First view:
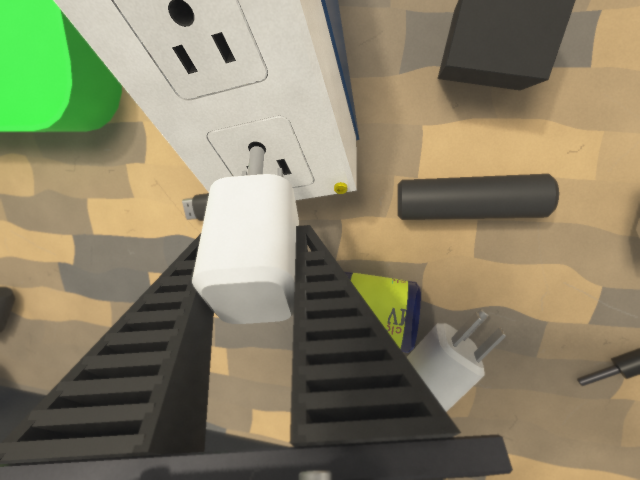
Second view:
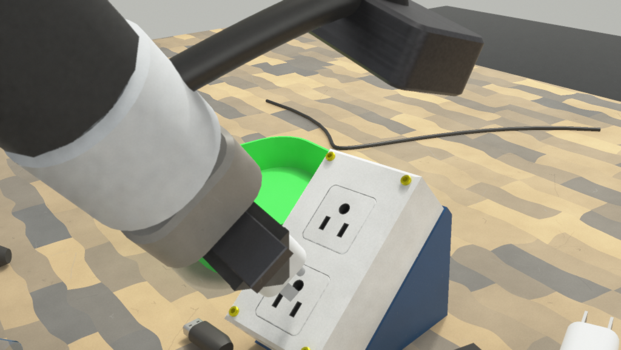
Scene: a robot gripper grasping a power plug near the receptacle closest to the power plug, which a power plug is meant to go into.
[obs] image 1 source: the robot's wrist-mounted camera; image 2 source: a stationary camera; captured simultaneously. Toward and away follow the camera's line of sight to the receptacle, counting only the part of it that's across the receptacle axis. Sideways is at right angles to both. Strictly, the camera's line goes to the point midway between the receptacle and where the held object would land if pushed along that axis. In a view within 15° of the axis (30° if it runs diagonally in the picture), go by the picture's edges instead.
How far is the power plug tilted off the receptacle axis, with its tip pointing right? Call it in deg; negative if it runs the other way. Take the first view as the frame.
-5
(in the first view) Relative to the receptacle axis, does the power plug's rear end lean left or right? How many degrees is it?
Right, 5 degrees
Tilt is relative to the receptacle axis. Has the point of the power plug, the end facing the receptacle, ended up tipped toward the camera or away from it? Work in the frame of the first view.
Away from it
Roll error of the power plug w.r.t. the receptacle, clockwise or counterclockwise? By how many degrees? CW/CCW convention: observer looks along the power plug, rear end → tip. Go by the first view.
Clockwise, 13 degrees
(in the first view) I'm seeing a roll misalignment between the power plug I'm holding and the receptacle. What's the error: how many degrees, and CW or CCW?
13° CW
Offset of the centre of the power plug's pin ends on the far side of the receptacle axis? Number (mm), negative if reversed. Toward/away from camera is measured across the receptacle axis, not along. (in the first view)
-6.1
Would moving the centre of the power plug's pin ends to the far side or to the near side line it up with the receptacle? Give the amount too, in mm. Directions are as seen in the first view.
Far side, 6.1 mm
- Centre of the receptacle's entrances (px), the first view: (263, 160)
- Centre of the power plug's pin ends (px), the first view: (260, 164)
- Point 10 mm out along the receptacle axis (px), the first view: (259, 179)
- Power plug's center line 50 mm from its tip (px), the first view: (250, 291)
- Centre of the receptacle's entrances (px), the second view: (291, 295)
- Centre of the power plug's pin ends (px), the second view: (293, 281)
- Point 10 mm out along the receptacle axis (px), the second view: (282, 287)
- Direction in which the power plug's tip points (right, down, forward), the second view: [0.39, 0.49, 0.78]
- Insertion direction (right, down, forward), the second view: [0.47, 0.52, 0.71]
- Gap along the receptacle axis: 8.6 mm
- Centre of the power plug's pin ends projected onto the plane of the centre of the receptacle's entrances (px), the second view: (301, 288)
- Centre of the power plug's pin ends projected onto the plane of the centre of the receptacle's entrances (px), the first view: (264, 148)
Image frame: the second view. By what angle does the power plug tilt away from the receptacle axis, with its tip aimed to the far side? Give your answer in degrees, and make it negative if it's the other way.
6
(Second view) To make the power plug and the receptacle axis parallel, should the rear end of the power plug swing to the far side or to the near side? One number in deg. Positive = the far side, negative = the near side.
6
